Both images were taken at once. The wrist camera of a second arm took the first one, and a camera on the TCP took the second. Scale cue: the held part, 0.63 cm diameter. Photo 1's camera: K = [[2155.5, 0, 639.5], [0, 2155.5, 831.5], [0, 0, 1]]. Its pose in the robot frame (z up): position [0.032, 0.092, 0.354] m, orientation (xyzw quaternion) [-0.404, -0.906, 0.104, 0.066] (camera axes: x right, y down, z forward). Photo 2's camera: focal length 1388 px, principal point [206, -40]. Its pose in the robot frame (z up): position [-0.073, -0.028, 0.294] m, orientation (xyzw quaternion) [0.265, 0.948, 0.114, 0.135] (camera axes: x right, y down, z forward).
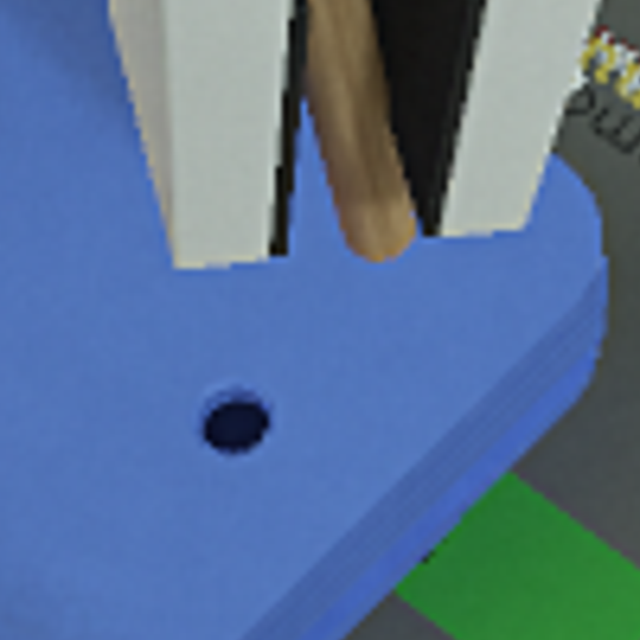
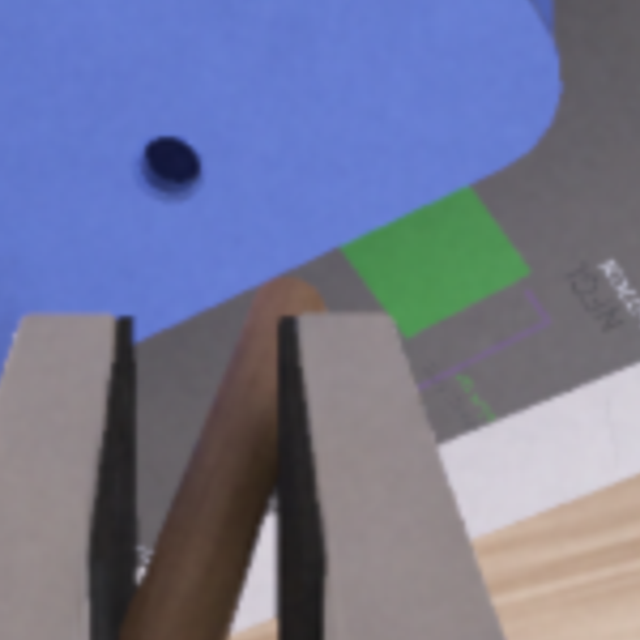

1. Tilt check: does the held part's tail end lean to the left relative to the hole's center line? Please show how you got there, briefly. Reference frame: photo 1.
Tip at [379, 232]
30 mm back along its center line: [328, 17]
If it were straight, that would be at [345, 16]
The difference has a component of 17.4 px to the left
At about 14.08 px/mm, that's 17.4 / 14.08 = 1.2 mm
Its tail end leans asin(1.2 / 30) = 2° that way, so its tip points to the right
=> yes
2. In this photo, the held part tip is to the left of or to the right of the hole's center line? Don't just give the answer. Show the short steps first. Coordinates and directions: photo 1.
Tip at [379, 232], hole at [232, 417]
Gap along the axis ≈ 25.8 mm
Pushed straight in, it lands at [401, 369]
Its miss has a component of 175.2 px to the right
Scale that way ≈ 10.5 px/mm
Offset = 175.2 / 10.5 = 16.7 mm
=> right
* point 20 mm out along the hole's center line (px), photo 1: [198, 317]
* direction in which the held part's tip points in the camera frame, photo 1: [0.01, 0.24, 0.97]
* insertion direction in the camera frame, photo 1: [-0.04, 0.24, 0.97]
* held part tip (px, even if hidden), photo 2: [291, 304]
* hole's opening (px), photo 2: [168, 168]
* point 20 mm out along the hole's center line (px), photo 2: [120, 260]
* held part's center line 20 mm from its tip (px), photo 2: [241, 444]
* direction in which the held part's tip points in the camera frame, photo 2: [0.24, -0.28, 0.93]
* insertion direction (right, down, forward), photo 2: [0.20, -0.29, 0.94]
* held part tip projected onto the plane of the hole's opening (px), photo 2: [325, 175]
